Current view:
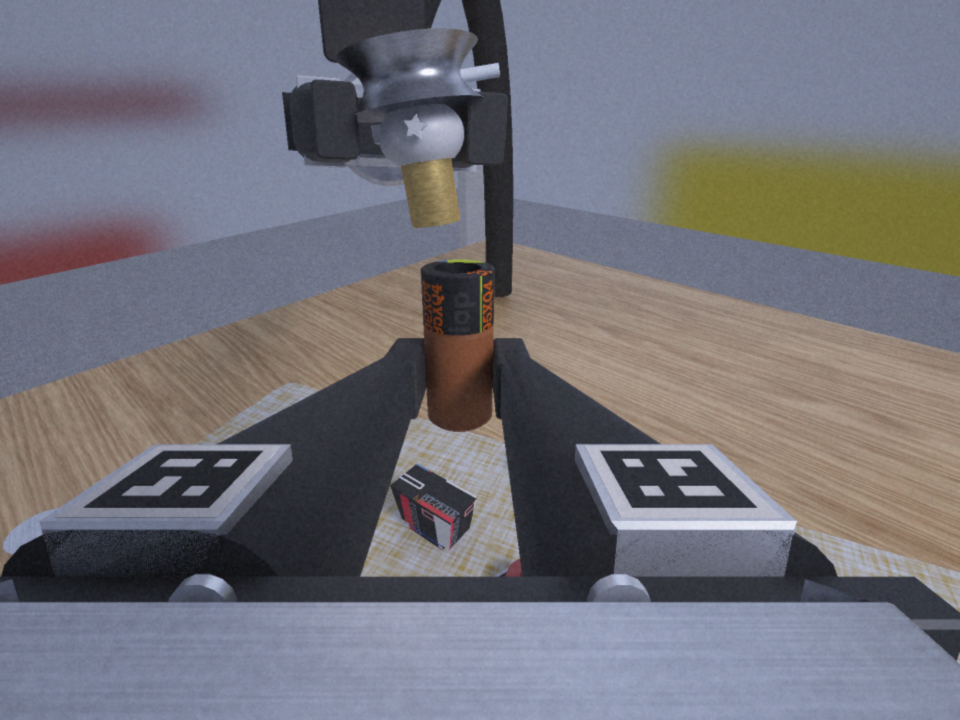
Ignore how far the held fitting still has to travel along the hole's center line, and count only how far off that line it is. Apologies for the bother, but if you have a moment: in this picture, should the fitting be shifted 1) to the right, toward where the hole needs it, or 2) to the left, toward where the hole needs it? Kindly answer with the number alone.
1

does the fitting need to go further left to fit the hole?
no

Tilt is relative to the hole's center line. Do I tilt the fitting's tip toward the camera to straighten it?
No.

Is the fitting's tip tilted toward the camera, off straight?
Yes.

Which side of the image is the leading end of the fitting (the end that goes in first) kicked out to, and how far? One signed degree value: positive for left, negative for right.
-8°
